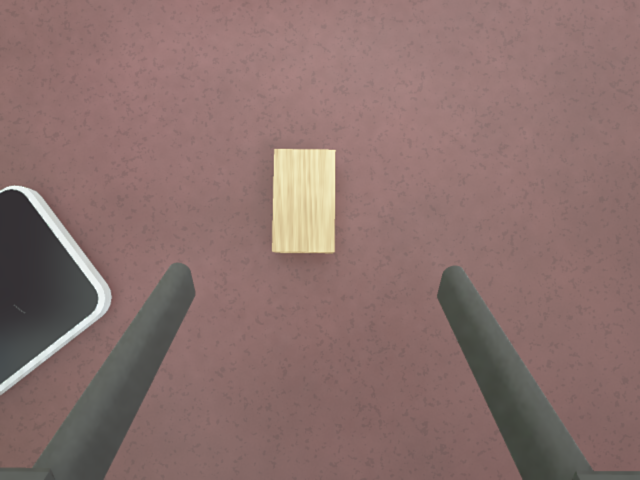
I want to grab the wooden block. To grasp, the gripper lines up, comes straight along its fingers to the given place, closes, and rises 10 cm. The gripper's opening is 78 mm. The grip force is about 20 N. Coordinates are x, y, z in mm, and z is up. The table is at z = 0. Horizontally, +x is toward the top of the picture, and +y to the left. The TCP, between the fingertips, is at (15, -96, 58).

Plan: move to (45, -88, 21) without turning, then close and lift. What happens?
The fingers miss it, and close on air.
